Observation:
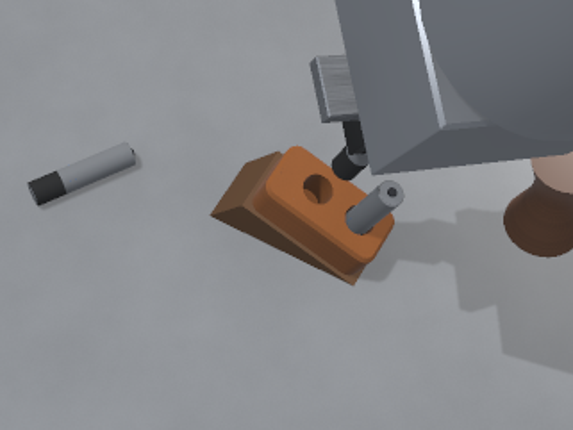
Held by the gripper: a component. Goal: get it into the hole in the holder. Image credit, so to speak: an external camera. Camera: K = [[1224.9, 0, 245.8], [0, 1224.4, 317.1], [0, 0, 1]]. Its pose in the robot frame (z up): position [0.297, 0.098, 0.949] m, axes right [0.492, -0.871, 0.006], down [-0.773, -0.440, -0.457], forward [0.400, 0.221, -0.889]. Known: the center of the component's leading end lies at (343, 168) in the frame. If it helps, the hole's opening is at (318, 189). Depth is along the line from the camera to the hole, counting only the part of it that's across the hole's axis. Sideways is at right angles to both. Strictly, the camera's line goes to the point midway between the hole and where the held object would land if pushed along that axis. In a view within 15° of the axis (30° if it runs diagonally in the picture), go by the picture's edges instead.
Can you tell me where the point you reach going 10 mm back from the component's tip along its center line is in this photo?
(356, 156)

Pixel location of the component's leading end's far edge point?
(351, 160)

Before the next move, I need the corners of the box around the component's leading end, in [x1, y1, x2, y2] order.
[331, 155, 356, 180]

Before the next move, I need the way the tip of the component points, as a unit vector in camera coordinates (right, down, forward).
[-0.37, 0.33, 0.87]

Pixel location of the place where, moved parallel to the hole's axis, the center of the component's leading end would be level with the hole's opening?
(318, 192)

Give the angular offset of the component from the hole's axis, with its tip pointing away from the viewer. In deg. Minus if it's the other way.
-5.2

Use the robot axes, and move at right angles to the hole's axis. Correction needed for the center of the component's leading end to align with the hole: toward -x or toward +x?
+x

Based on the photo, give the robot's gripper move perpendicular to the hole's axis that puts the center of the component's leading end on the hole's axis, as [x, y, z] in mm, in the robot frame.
[1.2, 0.8, 0.3]

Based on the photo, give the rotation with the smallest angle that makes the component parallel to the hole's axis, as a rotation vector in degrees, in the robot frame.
[-1, -5, -2]

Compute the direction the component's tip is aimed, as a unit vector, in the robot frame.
[-0.09, 0.37, -0.92]

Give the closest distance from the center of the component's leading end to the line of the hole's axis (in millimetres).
1.5 mm
